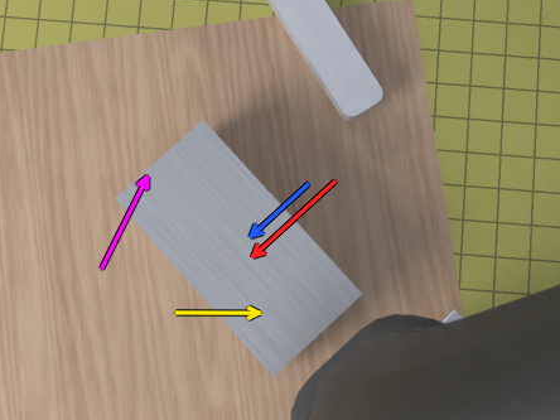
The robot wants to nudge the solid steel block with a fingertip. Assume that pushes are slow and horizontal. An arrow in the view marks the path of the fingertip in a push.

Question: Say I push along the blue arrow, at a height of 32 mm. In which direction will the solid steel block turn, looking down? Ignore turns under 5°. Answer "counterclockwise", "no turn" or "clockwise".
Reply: no turn
